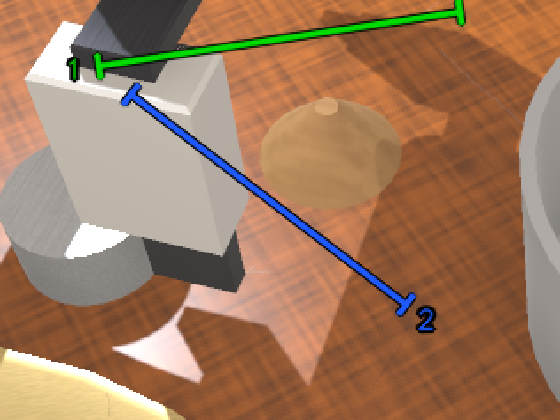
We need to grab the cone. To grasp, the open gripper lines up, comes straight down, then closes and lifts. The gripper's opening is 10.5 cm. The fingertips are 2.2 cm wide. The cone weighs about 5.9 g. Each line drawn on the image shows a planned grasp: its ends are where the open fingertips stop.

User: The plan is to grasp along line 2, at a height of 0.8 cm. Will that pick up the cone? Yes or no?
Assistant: No
